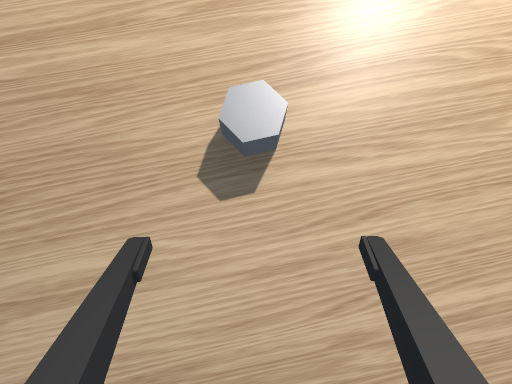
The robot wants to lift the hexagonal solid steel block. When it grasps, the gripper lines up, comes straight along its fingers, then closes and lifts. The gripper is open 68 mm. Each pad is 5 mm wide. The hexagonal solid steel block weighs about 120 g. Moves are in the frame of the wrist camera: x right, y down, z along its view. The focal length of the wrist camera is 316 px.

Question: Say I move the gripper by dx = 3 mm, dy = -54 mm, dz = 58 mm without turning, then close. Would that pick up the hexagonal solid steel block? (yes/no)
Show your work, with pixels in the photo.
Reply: Open fingertips: (195, 118) and (328, 117)
Their height above the table: 13 mm
Way in: clear.
The fingers overlap it by 13 mm from their tips.
Width at the pads: 32 mm
Once gripped, the pads press on it about 5° from head-on.
Weight: about 120 g
Center of mass: (253, 119)
The pads can hold that.
Answer: yes
